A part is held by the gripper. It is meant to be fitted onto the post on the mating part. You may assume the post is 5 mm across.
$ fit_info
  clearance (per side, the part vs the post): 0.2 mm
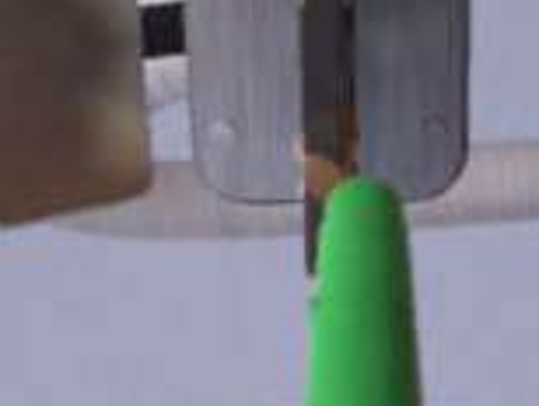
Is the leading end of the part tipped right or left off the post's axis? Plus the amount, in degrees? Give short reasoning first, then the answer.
Leading end at (364, 212)
30 mm back along its center line: (364, 319)
If it were straight, that would be at (369, 284)
The difference has a component of 3.6 px left
At about 9.74 px/mm, that's 3.6 / 9.74 = 0.4 mm
Its tail end leans asin(0.4 / 30) = 1° that way, so its leading end points right
Answer: right, 1 degree
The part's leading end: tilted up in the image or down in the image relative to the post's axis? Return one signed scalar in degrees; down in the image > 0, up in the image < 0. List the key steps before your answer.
Leading end at (364, 212)
30 mm back along its center line: (364, 319)
If it were straight, that would be at (369, 284)
The difference has a component of 35.7 px down in the image
At about 9.22 px/mm, that's 35.7 / 9.22 = 3.9 mm
Its tail end leans asin(3.9 / 30) = 7° that way, so its leading end points up in the image
Answer: -7
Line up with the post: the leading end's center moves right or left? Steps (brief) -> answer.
Leading end at (364, 212), post at (323, 180)
Gap along the axis ≈ 3.7 mm
Pushed straight on, it lands at (364, 205)
Its miss has a component of 41.0 px right
Scale that way ≈ 7.78 px/mm
Offset = 41.0 / 7.78 = 5.3 mm
Answer: left
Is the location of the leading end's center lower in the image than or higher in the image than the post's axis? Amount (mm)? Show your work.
Leading end at (364, 212), post at (323, 180)
Gap along the axis ≈ 3.7 mm
Pushed straight on, it lands at (364, 205)
Its miss has a component of 24.2 px down in the image
Scale that way ≈ 7.51 px/mm
Offset = 24.2 / 7.51 = 3.2 mm
Answer: lower, 3.2 mm
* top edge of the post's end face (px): (324, 161)
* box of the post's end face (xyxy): [304, 161, 343, 199]
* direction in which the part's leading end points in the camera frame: [0.07, -0.55, 0.83]
